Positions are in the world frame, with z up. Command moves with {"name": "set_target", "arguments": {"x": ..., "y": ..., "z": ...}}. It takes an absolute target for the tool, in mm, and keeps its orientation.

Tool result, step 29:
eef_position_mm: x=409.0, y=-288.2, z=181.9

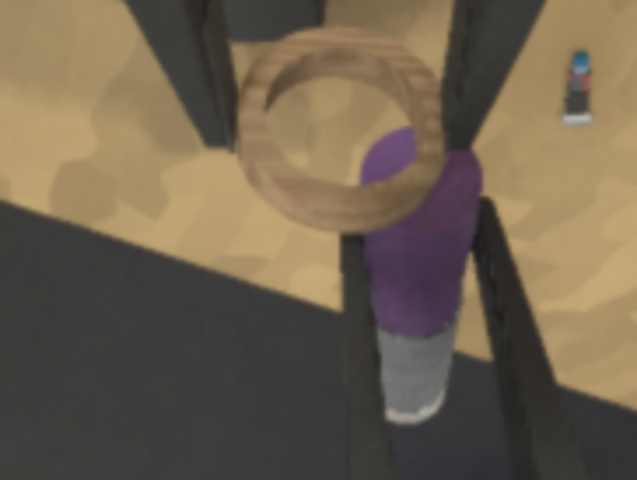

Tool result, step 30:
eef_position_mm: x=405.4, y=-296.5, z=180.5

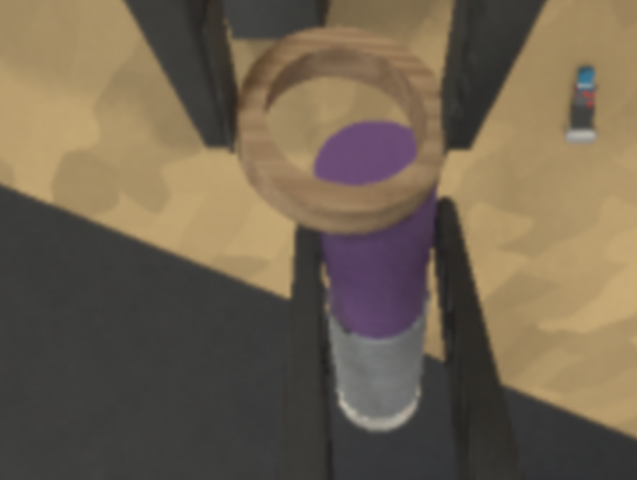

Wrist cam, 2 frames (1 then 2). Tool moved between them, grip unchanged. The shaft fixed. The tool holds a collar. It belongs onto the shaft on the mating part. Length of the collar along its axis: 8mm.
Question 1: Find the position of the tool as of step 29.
x=409.0, y=-288.2, z=181.9
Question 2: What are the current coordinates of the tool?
x=405.4, y=-296.5, z=180.5
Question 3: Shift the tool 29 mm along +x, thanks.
{"name": "set_target", "arguments": {"x": 434.4, "y": -296.5, "z": 180.5}}
